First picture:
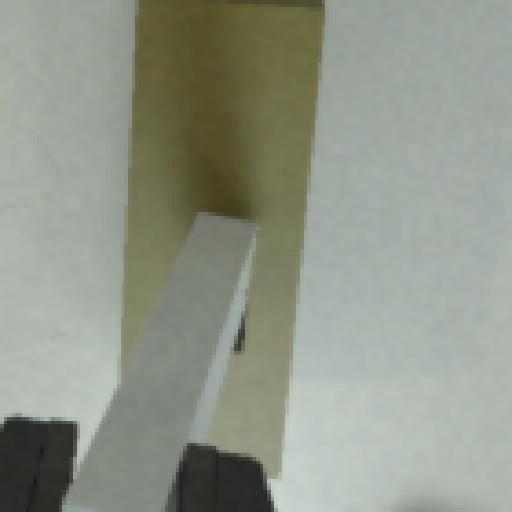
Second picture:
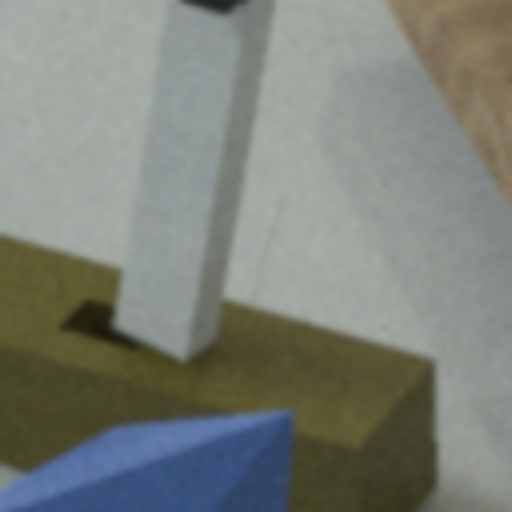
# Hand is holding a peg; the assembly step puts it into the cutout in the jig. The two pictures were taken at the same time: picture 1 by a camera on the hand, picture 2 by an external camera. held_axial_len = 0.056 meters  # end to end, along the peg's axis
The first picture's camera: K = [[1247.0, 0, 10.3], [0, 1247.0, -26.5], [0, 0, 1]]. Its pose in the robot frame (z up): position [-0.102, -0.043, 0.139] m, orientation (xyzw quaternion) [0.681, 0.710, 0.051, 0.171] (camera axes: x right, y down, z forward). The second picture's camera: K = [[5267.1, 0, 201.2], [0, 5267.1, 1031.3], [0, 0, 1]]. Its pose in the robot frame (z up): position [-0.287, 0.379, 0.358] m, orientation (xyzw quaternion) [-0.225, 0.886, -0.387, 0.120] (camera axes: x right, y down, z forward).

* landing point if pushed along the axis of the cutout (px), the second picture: [165, 342]
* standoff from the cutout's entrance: 0.0012 m
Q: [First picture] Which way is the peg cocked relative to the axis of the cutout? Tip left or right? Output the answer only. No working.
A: right
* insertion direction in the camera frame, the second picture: [0.04, 0.74, 0.67]
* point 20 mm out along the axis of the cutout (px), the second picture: [101, 174]
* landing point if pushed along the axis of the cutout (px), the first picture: [222, 253]
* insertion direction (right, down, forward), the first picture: [0.17, -0.30, 0.94]
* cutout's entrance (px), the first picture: [215, 311]
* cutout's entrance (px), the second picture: [110, 324]
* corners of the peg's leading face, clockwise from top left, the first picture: [199, 211], [257, 223], [245, 307], [187, 294]
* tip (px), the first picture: [222, 259]
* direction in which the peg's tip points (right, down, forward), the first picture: [0.30, -0.16, 0.94]
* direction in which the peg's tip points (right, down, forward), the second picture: [-0.15, 0.76, 0.63]
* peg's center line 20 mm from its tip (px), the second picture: [191, 178]
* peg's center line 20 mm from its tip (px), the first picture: [191, 339]
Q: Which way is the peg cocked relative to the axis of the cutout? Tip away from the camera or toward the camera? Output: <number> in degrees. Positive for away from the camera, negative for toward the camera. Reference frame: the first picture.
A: 8
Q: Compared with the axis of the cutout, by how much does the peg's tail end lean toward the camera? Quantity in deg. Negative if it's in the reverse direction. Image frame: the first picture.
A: 8
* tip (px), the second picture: [164, 333]
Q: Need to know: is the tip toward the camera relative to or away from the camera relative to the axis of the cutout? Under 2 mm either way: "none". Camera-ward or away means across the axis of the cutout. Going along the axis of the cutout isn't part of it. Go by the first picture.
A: toward
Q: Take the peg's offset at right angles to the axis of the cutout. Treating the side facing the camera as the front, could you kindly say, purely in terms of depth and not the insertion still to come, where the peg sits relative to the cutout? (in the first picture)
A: In front of it
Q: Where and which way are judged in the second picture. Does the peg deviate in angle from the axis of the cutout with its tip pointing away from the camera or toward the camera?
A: toward
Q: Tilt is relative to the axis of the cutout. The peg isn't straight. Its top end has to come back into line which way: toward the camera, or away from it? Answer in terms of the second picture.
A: toward
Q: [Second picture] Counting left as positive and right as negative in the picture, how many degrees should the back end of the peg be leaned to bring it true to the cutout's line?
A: 11°
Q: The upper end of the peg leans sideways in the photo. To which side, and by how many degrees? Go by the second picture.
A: Right, 11°
